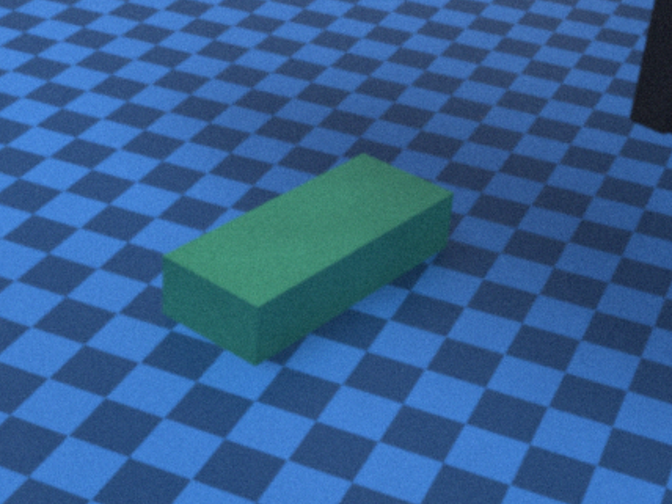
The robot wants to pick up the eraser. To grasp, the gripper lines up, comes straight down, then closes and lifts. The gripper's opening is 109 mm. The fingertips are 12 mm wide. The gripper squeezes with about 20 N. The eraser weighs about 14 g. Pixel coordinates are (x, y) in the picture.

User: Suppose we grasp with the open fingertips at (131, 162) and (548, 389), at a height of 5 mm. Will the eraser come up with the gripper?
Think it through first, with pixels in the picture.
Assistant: Way in: clear.
The fingers overlap it by 8 mm from their tips.
Width at the pads: 23 mm
Once gripped, the pads press on it head-on.
Weight: about 14 g
Center of mass: (313, 250), 1 mm horizontally from the middle of where it's gripped
The pads can hold that.
Answer: Yes.
